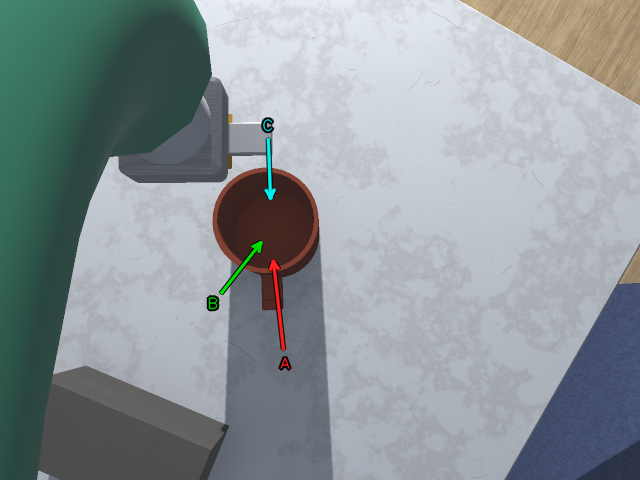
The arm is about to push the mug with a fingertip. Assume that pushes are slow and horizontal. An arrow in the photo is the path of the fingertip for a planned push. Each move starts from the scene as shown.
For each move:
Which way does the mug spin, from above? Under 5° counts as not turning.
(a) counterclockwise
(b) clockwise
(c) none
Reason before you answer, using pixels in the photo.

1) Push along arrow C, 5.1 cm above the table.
Center of mass: (272, 235)
Path: (268, 139) to (270, 198)
Looking along the push, its line passes 0.1 cm left of the center of mass.
That leaves almost no lever to turn it.
Answer: c

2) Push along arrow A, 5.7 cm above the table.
Center of mass: (272, 235)
Path: (283, 349) to (273, 261)
The line of the push goes through the center of mass.
That leaves almost no lever to turn it.
Answer: c
